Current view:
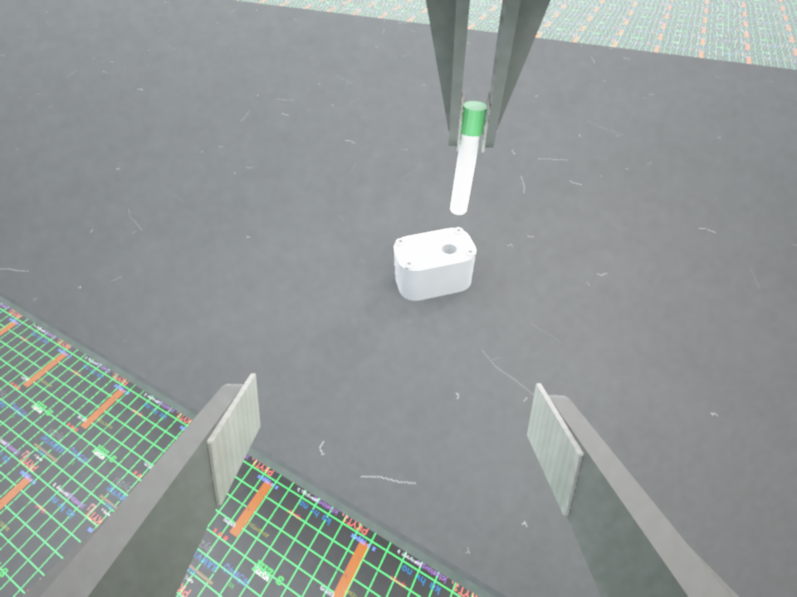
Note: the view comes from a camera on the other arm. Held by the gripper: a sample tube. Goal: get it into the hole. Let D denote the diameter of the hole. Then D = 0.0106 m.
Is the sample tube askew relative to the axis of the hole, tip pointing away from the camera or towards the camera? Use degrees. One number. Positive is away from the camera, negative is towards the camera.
-3
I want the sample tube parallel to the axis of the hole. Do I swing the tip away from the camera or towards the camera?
away
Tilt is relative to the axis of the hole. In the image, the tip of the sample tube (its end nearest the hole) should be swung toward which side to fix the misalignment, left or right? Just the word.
right
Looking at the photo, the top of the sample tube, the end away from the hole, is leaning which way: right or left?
right
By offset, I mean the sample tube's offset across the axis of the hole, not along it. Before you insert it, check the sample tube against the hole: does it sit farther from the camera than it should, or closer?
Farther
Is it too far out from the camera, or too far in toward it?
Too far out from the camera, 10.9 mm.
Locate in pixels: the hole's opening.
(449, 248)
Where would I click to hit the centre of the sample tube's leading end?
(458, 210)
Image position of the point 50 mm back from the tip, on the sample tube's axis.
(471, 132)
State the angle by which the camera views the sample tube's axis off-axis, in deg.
57°
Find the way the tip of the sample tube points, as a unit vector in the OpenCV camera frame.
[-0.03, 0.70, 0.72]
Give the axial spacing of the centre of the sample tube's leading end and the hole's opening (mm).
22.6 mm
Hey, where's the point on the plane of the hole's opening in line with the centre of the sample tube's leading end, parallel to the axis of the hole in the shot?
(455, 237)
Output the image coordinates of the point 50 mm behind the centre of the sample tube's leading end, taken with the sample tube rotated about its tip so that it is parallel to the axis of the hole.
(466, 134)
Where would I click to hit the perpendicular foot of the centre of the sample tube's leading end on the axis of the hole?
(451, 220)
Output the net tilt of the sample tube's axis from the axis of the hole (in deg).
4°
